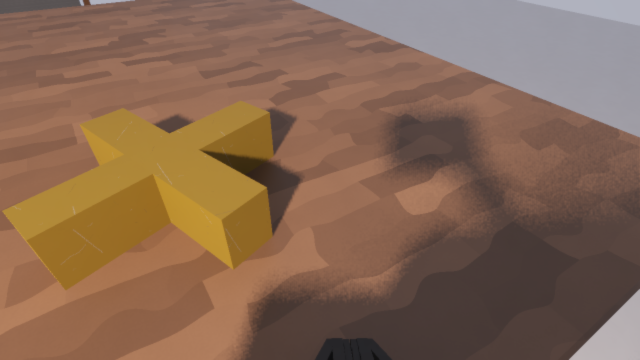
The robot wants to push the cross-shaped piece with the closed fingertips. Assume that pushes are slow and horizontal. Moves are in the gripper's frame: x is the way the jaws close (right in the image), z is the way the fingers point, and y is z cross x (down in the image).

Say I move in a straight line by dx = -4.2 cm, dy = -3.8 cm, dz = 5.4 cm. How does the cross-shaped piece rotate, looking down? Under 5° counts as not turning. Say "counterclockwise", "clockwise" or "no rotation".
counterclockwise

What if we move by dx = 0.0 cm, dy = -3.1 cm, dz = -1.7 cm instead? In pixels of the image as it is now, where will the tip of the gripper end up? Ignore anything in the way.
(356, 270)

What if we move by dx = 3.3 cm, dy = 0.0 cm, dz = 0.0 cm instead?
(454, 350)
